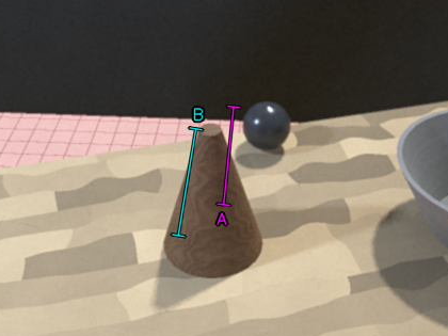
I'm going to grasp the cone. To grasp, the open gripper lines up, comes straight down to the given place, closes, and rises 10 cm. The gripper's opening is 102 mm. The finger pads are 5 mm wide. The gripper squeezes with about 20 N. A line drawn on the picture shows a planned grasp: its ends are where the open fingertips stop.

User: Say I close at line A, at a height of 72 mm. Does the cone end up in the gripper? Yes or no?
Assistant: No
